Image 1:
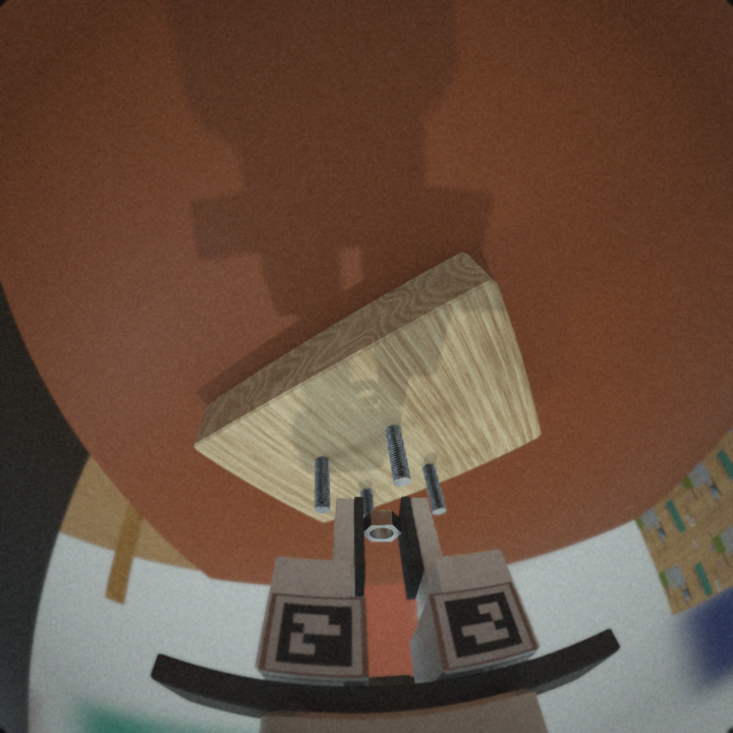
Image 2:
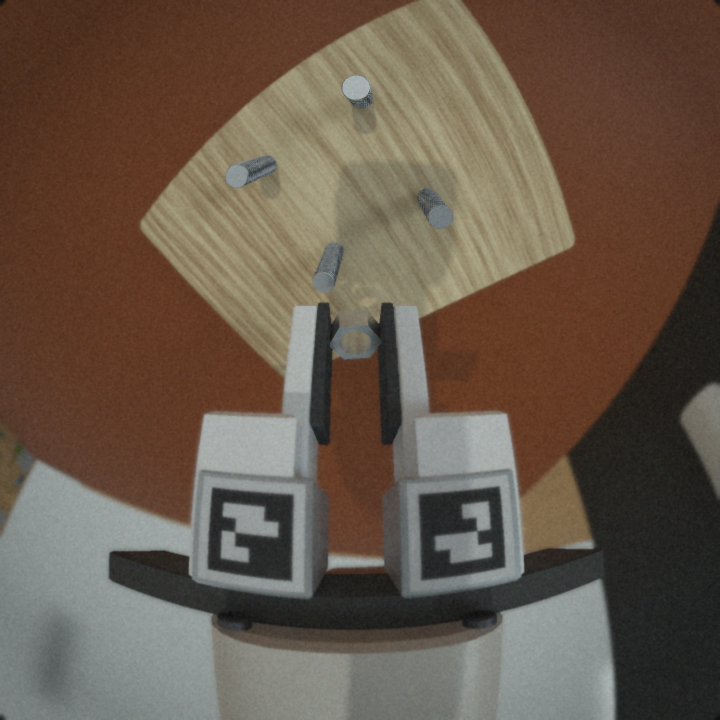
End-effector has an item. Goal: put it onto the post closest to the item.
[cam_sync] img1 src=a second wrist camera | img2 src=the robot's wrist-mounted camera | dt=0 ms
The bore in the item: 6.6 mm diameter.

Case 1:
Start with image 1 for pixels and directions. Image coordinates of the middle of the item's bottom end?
(381, 518)
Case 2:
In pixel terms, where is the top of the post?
(402, 482)
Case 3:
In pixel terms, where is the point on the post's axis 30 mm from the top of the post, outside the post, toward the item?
(418, 571)
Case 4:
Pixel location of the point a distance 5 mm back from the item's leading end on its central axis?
(381, 533)
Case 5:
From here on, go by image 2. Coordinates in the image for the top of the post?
(323, 282)
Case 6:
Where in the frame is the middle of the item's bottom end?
(354, 326)
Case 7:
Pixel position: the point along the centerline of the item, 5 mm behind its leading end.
(355, 343)
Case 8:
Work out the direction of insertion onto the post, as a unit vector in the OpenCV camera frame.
[0.06, -0.66, 0.75]
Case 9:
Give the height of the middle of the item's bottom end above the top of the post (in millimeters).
13.6 mm
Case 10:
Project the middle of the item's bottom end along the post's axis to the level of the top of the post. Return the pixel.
(358, 295)
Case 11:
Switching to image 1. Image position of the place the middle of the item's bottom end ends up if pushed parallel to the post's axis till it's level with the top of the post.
(376, 479)
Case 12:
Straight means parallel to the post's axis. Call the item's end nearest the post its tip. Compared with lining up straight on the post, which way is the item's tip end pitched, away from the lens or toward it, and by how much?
Away from the lens, 10°
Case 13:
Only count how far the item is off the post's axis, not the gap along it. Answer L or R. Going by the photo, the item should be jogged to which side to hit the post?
R
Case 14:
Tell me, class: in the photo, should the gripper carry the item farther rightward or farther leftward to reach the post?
It should carry it farther rightward.
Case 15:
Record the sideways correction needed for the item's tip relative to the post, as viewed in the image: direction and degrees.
Left, 4°
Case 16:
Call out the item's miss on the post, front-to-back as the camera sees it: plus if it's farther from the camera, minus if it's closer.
-4.7 mm
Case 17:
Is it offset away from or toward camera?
Toward
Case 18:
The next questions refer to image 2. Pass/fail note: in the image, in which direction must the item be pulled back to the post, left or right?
Left
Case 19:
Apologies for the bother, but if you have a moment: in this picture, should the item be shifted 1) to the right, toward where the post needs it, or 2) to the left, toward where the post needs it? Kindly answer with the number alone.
2
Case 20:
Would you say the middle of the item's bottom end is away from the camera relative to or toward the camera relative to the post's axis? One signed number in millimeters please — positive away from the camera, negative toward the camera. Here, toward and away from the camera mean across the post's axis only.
1.3
